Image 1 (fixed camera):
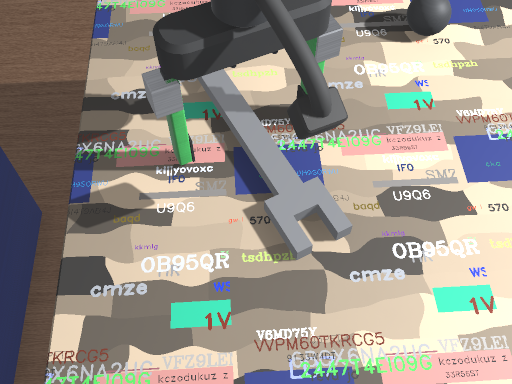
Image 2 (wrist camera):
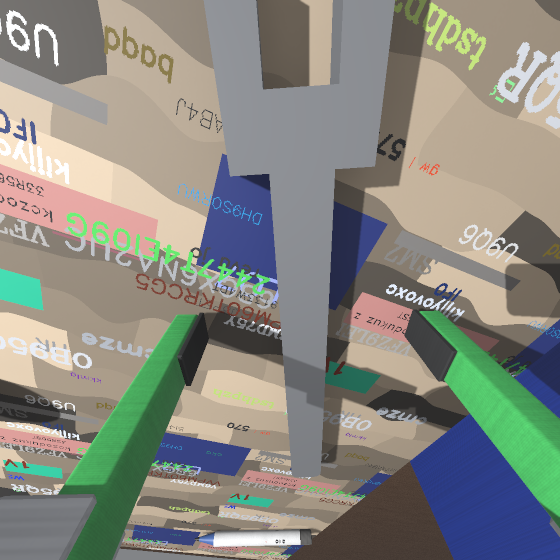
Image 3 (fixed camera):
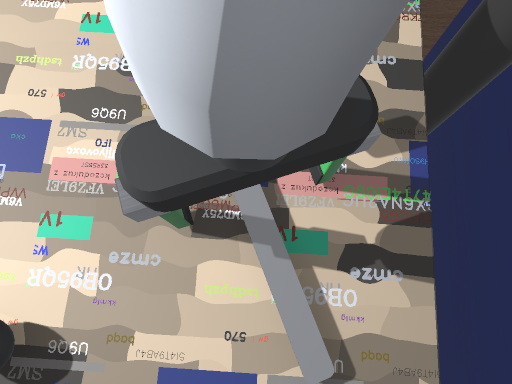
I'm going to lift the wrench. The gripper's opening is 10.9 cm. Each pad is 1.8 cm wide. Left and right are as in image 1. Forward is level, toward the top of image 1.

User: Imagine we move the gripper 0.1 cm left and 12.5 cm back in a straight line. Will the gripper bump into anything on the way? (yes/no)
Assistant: yes
